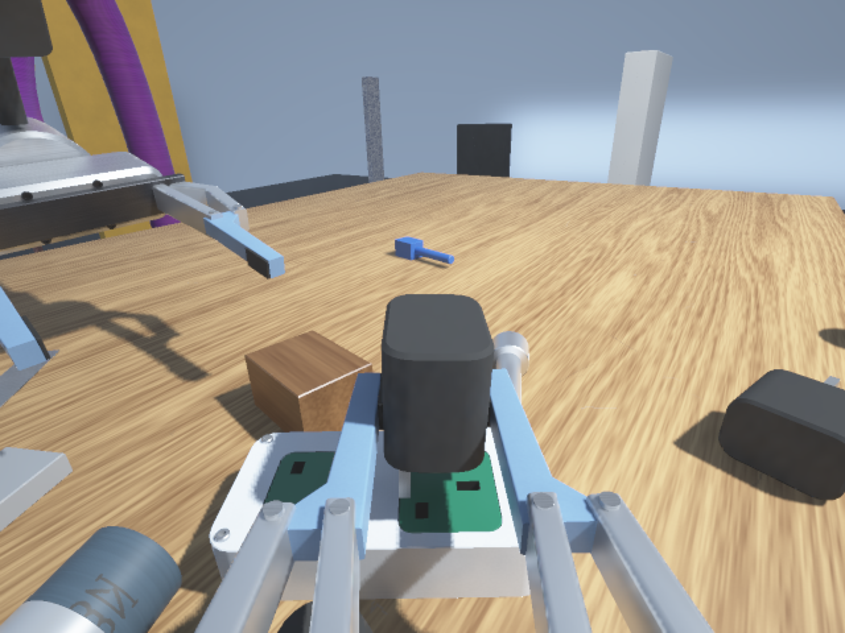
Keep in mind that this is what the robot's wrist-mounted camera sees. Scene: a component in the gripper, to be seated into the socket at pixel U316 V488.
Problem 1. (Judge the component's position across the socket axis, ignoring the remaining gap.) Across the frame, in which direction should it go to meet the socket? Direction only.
left

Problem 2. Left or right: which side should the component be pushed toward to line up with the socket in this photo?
left

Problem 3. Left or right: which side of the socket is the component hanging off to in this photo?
right

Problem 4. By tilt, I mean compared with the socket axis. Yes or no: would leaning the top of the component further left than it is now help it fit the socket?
yes
